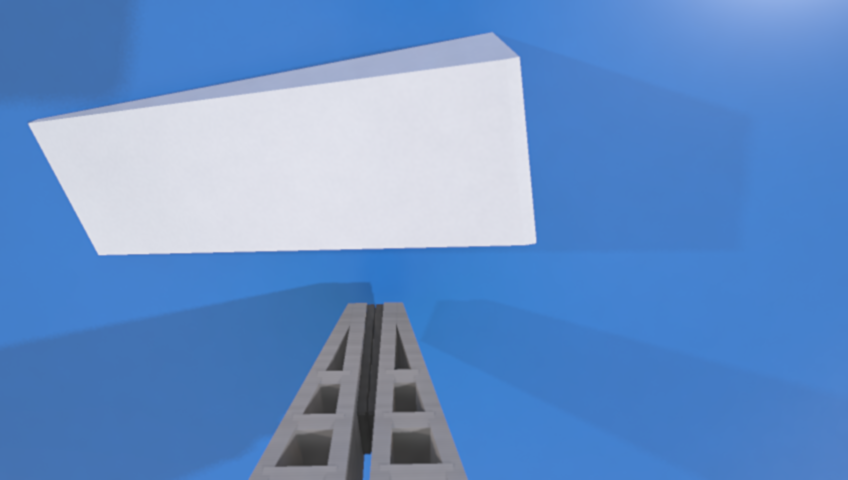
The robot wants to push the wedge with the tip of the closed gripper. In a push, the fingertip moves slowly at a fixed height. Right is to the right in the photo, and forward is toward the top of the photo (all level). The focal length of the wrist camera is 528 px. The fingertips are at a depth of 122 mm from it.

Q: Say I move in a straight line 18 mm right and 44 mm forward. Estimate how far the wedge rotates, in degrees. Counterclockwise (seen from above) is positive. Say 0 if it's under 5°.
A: 23
